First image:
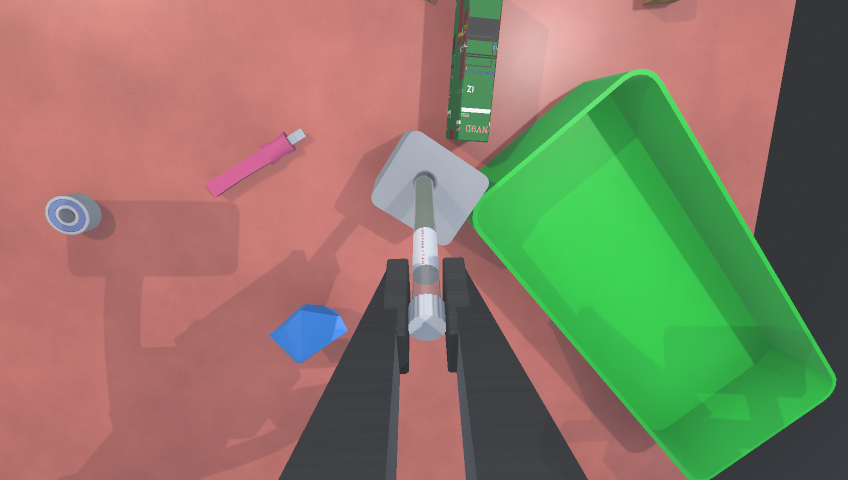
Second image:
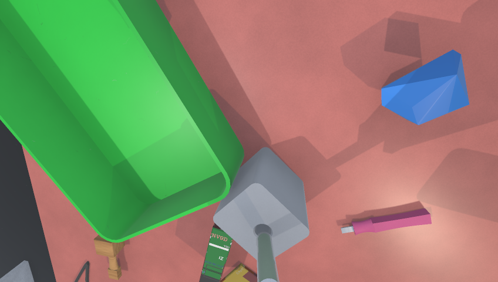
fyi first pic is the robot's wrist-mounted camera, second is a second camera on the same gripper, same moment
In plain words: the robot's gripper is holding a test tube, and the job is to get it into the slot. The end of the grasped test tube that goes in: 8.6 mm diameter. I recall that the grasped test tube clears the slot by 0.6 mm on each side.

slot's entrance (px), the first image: [425, 182]
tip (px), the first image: [423, 183]
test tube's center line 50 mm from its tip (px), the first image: [425, 249]
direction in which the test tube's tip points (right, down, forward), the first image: [-0.02, -0.58, 0.81]
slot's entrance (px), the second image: [262, 231]
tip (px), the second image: [263, 238]
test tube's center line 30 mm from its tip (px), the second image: [267, 270]
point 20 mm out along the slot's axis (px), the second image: [258, 260]
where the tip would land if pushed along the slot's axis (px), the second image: [264, 233]
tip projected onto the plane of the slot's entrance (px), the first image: [422, 181]
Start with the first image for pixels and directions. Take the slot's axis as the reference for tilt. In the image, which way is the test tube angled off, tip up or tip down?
Tip up
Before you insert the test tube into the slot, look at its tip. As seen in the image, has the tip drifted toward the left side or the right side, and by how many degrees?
The right side, 4.0 degrees
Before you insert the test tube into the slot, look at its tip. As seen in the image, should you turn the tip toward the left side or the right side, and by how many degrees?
The left side, 4.0 degrees
